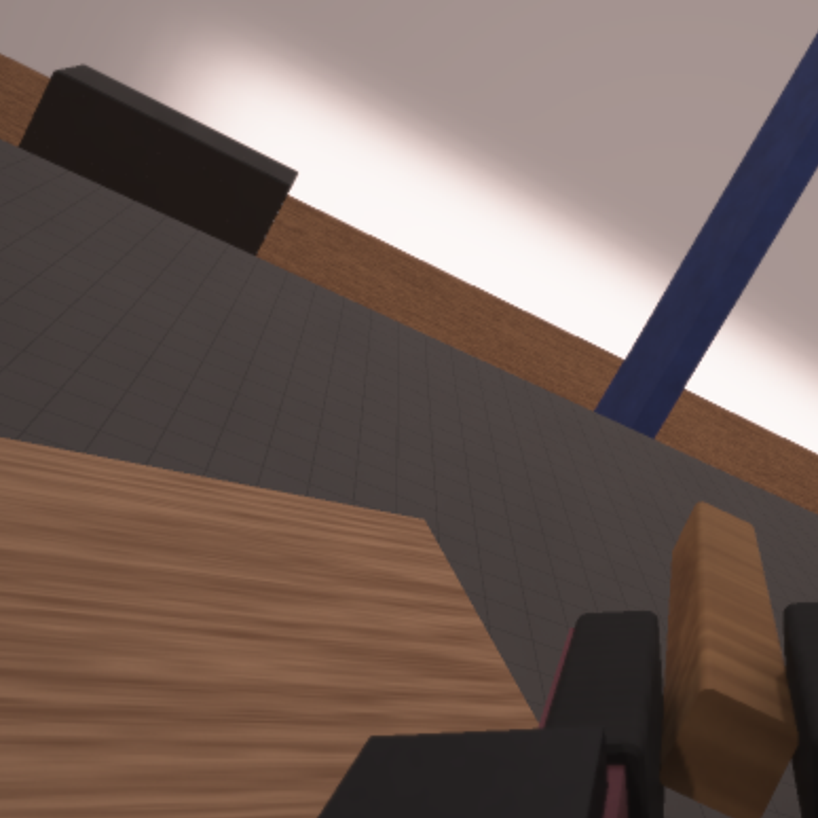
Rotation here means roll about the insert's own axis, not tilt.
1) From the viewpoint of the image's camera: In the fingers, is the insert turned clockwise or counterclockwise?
clockwise

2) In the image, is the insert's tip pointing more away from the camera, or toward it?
away

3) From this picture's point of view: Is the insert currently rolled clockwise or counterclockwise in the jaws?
clockwise

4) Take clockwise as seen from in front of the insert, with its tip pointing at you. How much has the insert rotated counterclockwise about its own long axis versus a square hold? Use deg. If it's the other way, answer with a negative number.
29
